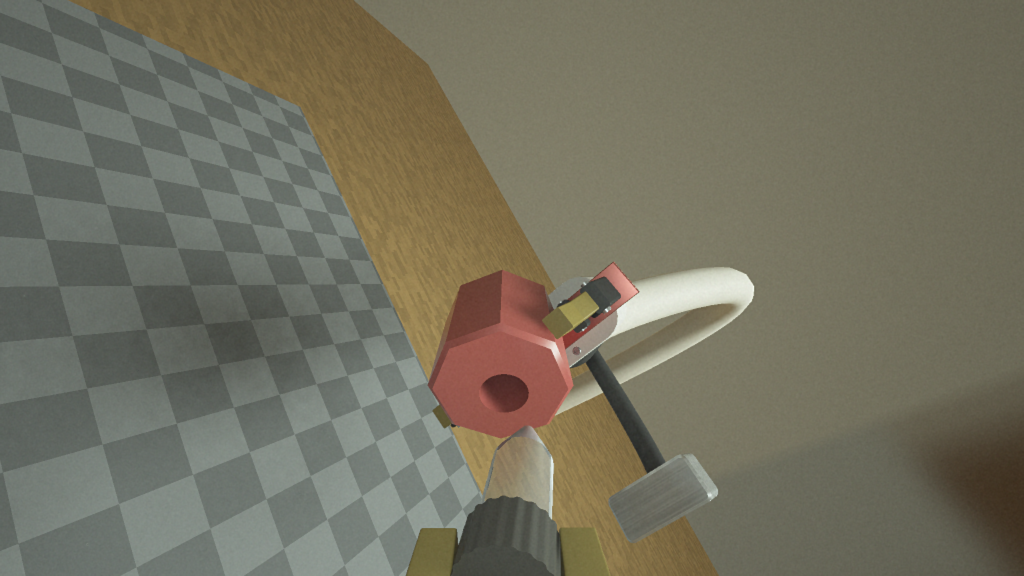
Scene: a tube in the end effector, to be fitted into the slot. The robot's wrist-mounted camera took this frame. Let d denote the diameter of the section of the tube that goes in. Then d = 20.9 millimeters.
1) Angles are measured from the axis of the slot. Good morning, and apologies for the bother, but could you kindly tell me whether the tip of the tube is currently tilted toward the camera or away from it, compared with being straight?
Away

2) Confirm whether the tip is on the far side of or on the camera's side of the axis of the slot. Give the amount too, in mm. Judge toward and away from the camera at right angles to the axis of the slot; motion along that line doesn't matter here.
0.2 mm to the far side

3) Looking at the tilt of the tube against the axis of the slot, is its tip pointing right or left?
Right
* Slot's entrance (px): (504, 393)
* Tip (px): (527, 431)
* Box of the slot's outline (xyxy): [479, 374, 528, 412]
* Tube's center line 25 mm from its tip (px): (520, 476)
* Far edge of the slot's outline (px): (504, 412)
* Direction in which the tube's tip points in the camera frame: [0.13, -0.23, 0.97]
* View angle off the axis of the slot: 41°
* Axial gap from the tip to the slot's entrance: 21.1 mm
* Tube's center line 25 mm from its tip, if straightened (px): (530, 490)
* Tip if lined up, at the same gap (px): (503, 431)
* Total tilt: 15°
